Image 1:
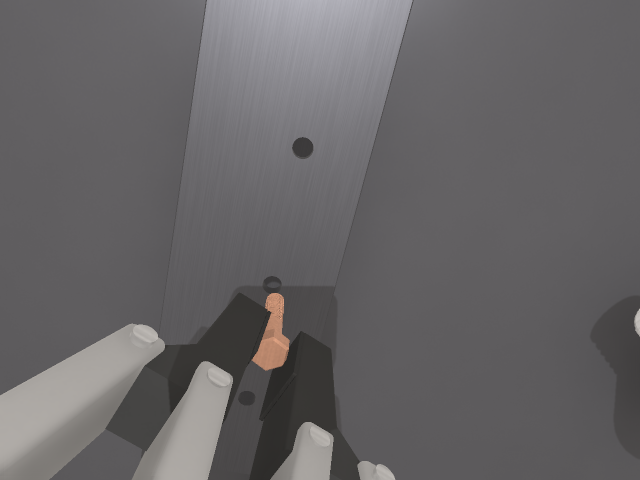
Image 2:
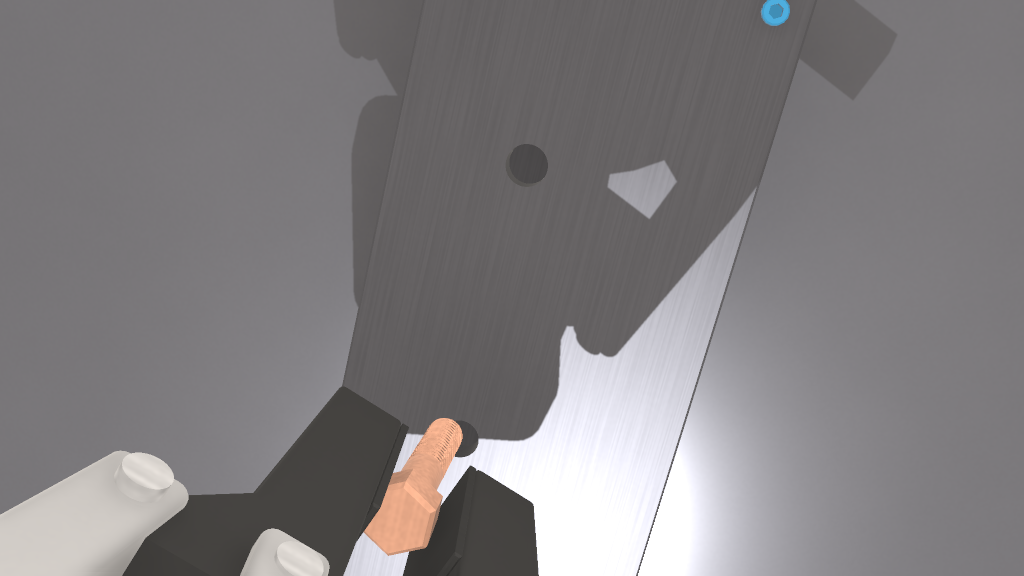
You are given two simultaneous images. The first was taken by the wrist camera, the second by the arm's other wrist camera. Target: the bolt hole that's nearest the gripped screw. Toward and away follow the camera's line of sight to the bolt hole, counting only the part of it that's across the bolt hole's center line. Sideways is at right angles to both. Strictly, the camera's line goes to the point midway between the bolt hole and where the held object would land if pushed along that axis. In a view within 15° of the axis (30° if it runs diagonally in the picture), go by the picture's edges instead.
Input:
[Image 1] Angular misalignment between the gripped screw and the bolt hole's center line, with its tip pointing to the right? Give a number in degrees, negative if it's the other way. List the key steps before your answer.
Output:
Tip at [275, 300]
30 mm back along its center line: [270, 351]
If it were straight, that would be at [268, 348]
The difference has a component of 2.2 px to the right
At about 3.73 px/mm, that's 2.2 / 3.73 = 0.6 mm
Its rear end leans asin(0.6 / 30) = 1° that way, so its tip points to the left
Final answer: -1
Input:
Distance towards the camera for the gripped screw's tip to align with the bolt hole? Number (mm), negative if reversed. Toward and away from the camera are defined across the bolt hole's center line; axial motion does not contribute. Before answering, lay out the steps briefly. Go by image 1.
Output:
Image 1: tip at [275, 300], bolt hole at [272, 285]
Image 2: tip at [445, 434], bolt hole at [459, 438]
Let g be the gap along the axis, d the offset away from image 1's camera, and s the offset to the right in image 1
s ≈ 1.8 mm
In image 1 it looks 4.9 mm out along the axis: 0.4 g + 0.91 d - 0.01 s = 4.9
In image 2 it looks 0.2 mm out along the axis: 0.41 g - 0.89 d + 0.2 s = 0.2
Solving: g = 5.8 mm, d = 2.9 mm
Final answer: 2.9
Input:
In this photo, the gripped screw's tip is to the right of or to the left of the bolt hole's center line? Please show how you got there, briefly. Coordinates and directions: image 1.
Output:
Tip at [275, 300], bolt hole at [272, 285]
Gap along the axis ≈ 5.8 mm
Pushed straight in, it lands at [276, 293]
Its miss has a component of 5.2 px to the right
Scale that way ≈ 2.89 px/mm
Offset = 5.2 / 2.89 = 1.8 mm
Final answer: right
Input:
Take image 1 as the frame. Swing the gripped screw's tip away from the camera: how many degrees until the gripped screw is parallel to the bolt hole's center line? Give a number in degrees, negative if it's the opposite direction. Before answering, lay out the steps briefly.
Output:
Tip at [275, 300]
30 mm back along its center line: [270, 351]
If it were straight, that would be at [268, 348]
The difference has a component of 2.2 px further from the camera
At about 3.25 px/mm, that's 2.2 / 3.25 = 0.7 mm
Its rear end leans asin(0.7 / 30) = 1° that way, so its tip points nearer to the camera
Final answer: 1
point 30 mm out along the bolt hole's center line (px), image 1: [264, 328]
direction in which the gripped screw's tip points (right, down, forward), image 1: [-0.05, -0.34, 0.94]
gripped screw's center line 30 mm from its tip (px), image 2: [399, 514]
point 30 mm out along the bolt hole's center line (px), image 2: [422, 521]
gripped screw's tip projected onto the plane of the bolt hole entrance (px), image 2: [451, 421]
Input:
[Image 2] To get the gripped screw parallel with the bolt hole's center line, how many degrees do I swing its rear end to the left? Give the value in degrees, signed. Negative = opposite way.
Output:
-1
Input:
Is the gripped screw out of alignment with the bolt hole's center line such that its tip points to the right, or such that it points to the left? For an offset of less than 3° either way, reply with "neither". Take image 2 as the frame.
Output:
neither
